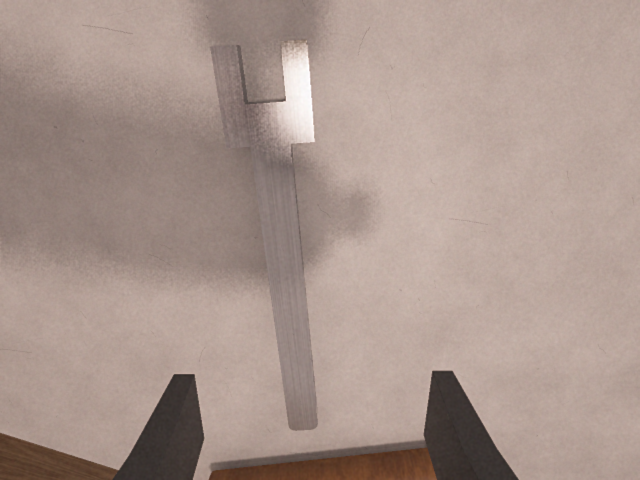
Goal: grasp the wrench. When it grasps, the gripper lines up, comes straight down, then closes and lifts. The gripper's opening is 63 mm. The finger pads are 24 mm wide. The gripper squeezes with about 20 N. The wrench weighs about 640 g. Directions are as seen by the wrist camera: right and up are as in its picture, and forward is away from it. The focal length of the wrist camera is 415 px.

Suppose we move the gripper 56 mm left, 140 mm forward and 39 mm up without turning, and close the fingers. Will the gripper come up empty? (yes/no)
yes
